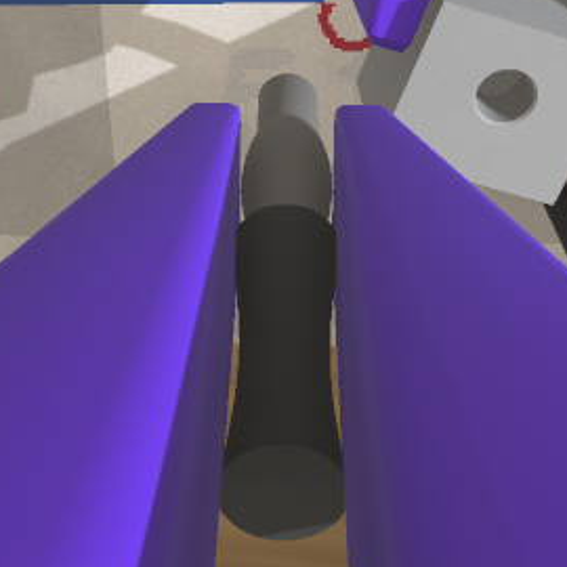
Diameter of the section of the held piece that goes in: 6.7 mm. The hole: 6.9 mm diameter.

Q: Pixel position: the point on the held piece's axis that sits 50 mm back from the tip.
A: x=283, y=406
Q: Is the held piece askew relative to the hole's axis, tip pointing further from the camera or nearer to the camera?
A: nearer
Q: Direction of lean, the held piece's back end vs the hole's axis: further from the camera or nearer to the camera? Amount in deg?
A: further, 1.9 deg
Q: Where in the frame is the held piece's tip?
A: x=287, y=97
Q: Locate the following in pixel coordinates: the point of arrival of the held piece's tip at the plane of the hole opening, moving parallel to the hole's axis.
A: x=287, y=95
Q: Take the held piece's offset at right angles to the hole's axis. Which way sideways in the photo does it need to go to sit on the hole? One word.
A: right
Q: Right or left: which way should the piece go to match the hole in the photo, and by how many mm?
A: Right, 23.9 mm
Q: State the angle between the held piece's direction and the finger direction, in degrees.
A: 17.2 deg
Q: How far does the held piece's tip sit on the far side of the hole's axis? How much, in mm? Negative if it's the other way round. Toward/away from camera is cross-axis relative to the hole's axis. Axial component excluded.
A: -8.2
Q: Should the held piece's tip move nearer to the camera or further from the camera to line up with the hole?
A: further
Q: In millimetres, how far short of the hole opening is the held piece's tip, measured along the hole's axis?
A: 0.5 mm
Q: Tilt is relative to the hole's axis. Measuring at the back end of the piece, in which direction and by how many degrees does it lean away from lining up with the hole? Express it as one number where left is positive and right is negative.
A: +5.6°
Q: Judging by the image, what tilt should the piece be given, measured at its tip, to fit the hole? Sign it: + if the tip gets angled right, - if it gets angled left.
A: -5.6°
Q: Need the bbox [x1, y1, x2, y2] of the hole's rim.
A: [475, 71, 534, 123]
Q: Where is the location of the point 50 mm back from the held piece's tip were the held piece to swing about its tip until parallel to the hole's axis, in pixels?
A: x=333, y=379
